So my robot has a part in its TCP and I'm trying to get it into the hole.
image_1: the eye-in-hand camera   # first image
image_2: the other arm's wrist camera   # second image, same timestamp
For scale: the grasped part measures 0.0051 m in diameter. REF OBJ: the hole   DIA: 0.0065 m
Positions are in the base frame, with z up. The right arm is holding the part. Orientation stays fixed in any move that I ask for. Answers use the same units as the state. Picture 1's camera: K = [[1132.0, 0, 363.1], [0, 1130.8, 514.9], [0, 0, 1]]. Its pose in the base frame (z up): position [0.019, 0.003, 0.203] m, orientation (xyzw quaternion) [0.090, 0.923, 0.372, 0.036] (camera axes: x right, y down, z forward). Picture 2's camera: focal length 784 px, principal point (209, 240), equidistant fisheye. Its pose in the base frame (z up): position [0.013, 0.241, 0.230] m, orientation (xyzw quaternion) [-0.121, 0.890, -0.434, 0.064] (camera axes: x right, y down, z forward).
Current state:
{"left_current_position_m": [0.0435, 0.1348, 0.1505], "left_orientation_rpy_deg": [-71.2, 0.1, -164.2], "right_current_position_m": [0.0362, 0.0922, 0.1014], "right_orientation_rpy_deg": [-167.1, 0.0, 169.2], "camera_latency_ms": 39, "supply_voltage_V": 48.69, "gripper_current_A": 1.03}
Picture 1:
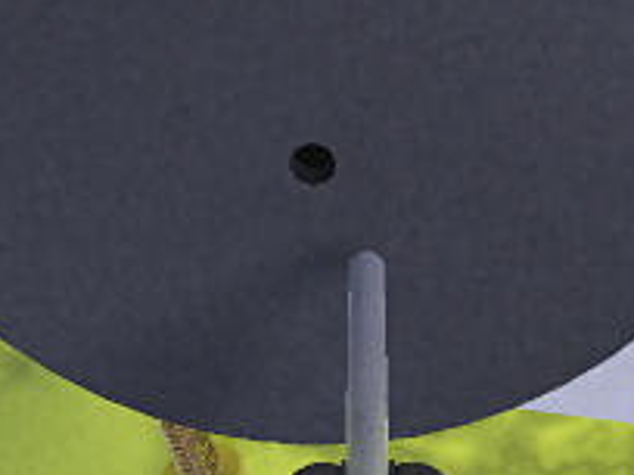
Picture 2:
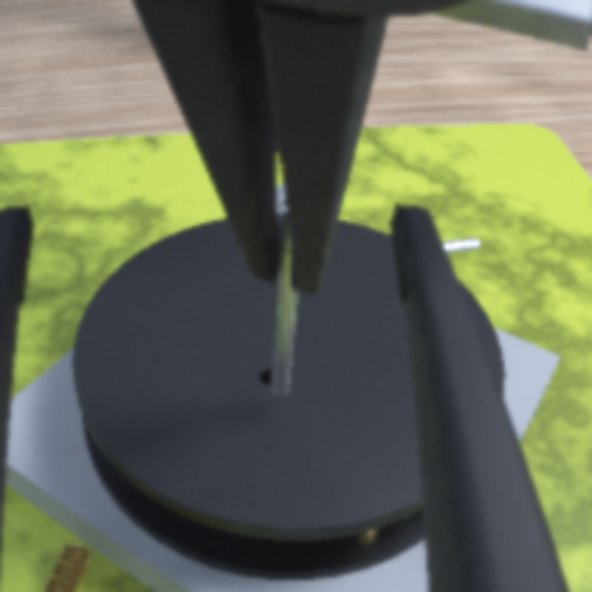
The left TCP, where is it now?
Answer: [0.0435, 0.1348, 0.1505]
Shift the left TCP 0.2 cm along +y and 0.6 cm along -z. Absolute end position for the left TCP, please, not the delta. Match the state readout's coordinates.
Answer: [0.0435, 0.1368, 0.1445]
